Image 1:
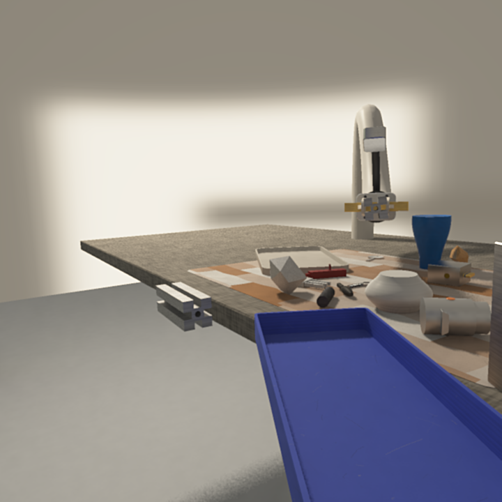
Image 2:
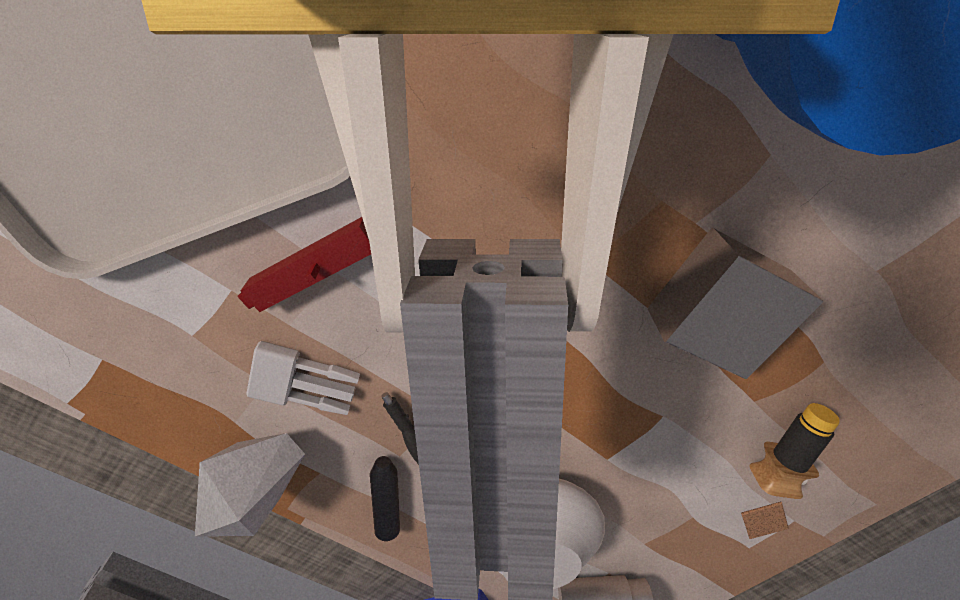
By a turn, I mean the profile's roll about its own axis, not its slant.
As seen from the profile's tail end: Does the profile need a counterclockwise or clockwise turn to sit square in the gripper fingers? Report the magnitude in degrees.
5° counterclockwise
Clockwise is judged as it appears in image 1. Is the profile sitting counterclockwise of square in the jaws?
Yes
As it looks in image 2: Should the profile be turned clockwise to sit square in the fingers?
No
